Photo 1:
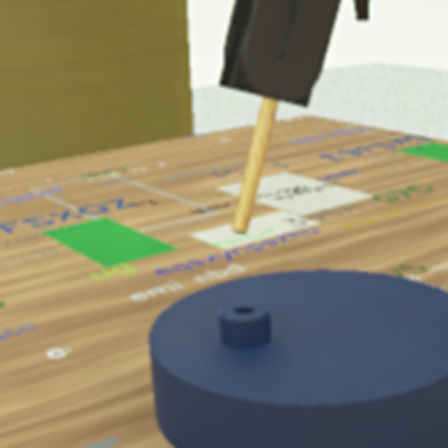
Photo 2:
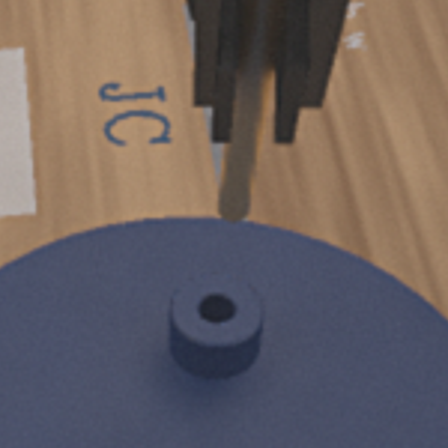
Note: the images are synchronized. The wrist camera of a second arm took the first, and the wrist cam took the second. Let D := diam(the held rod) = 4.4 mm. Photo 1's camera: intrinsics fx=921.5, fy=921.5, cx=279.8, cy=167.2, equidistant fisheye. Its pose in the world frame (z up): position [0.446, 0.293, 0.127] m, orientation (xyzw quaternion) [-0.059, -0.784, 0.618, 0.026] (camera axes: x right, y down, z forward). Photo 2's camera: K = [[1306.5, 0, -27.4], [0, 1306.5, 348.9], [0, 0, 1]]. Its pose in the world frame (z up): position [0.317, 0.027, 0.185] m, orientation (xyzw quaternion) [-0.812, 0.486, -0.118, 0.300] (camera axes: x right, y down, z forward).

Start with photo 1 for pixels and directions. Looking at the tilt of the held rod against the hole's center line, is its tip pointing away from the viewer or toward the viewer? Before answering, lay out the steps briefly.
If it were straight, the held rod would be seen about 72° from end-on
It's seen about 82° from end-on
Its upper end leans 82 - 72 = 10° away from the viewer, so its tip points toward the viewer
So: toward
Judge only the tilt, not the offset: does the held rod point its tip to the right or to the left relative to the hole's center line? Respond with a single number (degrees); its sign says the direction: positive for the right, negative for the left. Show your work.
Tip at (238, 233)
30 mm back along its center line: (266, 119)
If it were straight, that would be at (233, 117)
The difference has a component of 32.7 px to the right
At about 3.98 px/mm, that's 32.7 / 3.98 = 8.2 mm
Its upper end leans asin(8.2 / 30) = 16° that way, so its tip points to the left
So: -16
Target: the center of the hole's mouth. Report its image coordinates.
(244, 309)
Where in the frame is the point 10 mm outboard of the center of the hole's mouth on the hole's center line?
(242, 274)
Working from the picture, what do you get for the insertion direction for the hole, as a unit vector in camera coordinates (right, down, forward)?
[0.03, 0.97, 0.23]
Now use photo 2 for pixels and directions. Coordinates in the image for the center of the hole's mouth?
(216, 307)
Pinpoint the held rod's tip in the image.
(233, 209)
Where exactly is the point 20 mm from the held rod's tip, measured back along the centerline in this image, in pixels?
(243, 137)
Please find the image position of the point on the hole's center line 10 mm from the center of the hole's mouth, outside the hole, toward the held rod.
(220, 262)
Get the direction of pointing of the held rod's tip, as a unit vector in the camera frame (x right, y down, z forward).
[0.13, 0.32, 0.94]
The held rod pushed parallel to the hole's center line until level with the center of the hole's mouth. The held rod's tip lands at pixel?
(225, 308)
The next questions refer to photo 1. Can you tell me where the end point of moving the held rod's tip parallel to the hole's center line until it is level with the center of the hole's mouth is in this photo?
(242, 308)
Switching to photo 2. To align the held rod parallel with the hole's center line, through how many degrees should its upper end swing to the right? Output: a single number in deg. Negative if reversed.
-1
